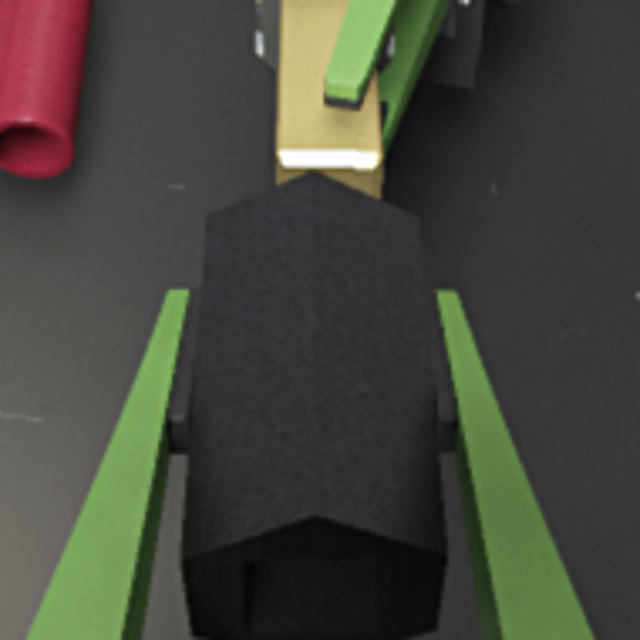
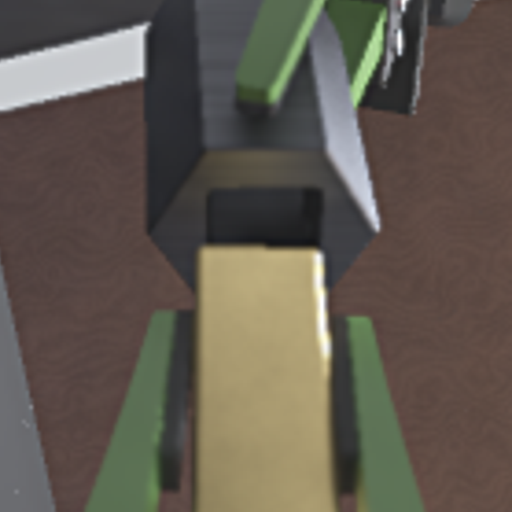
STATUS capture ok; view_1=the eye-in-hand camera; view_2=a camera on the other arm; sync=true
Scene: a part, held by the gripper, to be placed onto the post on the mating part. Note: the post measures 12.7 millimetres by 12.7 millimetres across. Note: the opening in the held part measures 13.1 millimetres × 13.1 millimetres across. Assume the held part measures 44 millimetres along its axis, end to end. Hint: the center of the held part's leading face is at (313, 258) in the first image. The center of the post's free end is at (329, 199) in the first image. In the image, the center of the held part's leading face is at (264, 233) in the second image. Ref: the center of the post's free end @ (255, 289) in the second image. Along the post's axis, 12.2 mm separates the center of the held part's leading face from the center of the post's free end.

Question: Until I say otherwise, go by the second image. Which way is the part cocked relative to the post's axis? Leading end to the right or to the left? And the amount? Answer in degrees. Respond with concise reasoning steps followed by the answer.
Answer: Leading end at (264, 233)
30 mm back along its center line: (248, 90)
If it were straight, that would be at (258, 91)
The difference has a component of 10.2 px to the left
At about 7.73 px/mm, that's 10.2 / 7.73 = 1.3 mm
Its tail end leans asin(1.3 / 30) = 2° that way, so its leading end points to the right
Final answer: Right, 2 deg
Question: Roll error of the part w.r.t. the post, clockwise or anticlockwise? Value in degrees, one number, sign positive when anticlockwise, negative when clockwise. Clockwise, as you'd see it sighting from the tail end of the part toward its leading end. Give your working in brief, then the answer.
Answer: Across its leading end, its midline runs from (153, 234) to (373, 232)
Matched to the post, that would run from (153, 234) to (373, 232)
So it's rolled about 0°
Final answer: 0
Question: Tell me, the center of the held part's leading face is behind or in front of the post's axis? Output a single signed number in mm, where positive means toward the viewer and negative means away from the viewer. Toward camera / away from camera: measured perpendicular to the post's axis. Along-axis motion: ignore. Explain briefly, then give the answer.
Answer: The second image: leading end at (264, 233), post at (255, 289)
The first image: leading end at (313, 258), post at (329, 199)
Let g be the gap along the axis, d the offset away from the second image's camera, and s the offset to the right in the second image
s ≈ 1.2 mm
In the second image it looks 6.3 mm out along the axis: 0.64 g - 0.76 d + 0.01 s = 6.3
In the first image it looks -1.9 mm across the axis (right is positive): -1.0 d + 0.08 s = -1.9
Solving: g = 12.2 mm, d = 2.0 mm
Final answer: -2.0
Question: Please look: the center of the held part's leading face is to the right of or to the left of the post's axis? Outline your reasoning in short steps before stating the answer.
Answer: Leading end at (264, 233), post at (255, 289)
Gap along the axis ≈ 12.2 mm
Pushed straight on, it lands at (267, 303)
Its miss has a component of 11.4 px to the right
Scale that way ≈ 9.36 px/mm
Offset = 11.4 / 9.36 = 1.2 mm
Final answer: Right
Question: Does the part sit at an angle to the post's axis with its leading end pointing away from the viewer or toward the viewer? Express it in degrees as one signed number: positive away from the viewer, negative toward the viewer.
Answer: 0
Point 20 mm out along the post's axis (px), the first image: (330, 314)
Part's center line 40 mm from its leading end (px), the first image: (315, 559)
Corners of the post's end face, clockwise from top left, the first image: (284, 163), (374, 165), (371, 233), (285, 233)
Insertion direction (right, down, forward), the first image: [-0.07, -0.72, 0.69]
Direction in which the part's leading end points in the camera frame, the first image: [-0.07, -0.75, 0.65]
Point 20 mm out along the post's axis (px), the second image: (252, 179)
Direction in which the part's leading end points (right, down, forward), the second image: [0.14, 0.71, -0.69]
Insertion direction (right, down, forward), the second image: [0.10, 0.71, -0.70]
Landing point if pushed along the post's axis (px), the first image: (313, 191)
